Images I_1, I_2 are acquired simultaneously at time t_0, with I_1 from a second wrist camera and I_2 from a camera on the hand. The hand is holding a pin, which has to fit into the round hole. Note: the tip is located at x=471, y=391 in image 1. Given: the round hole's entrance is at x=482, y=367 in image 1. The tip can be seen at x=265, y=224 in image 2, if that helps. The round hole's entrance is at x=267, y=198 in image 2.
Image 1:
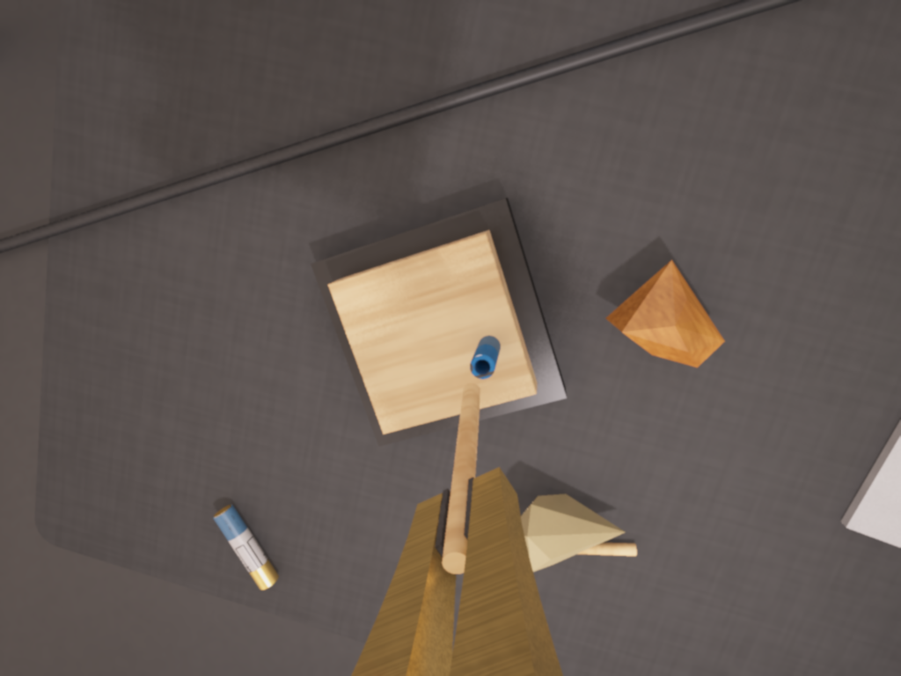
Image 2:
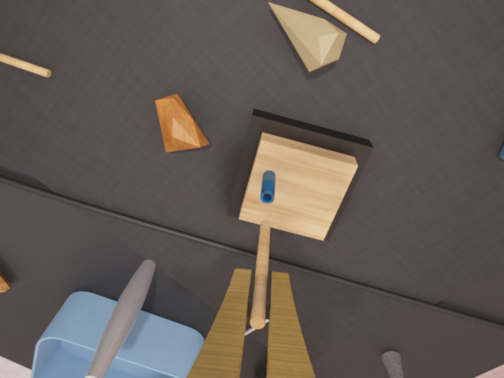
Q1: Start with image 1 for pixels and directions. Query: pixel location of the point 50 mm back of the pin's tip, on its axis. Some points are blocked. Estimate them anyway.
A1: x=462, y=490
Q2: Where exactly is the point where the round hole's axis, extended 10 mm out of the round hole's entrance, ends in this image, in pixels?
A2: x=479, y=376
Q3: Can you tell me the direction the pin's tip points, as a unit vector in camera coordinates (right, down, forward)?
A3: [0.07, -0.37, 0.92]
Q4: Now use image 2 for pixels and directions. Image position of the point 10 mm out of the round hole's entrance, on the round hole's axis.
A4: x=266, y=207
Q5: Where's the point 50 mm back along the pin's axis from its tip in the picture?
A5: x=260, y=281
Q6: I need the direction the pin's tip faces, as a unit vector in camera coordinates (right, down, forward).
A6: [0.07, -0.37, 0.92]
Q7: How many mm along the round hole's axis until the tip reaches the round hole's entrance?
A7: 26.1 mm
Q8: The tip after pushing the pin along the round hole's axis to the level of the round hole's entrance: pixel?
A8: x=267, y=198
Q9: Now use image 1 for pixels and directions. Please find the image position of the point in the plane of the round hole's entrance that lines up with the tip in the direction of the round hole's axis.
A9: x=480, y=366
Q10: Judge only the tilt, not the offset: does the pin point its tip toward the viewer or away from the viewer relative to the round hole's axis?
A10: Toward
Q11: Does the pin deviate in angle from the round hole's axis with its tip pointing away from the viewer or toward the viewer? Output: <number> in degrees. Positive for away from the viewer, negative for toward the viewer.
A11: -6
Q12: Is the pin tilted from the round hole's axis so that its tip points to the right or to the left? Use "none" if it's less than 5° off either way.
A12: Left
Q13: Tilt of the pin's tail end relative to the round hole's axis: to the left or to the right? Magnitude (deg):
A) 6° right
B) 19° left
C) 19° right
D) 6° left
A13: A
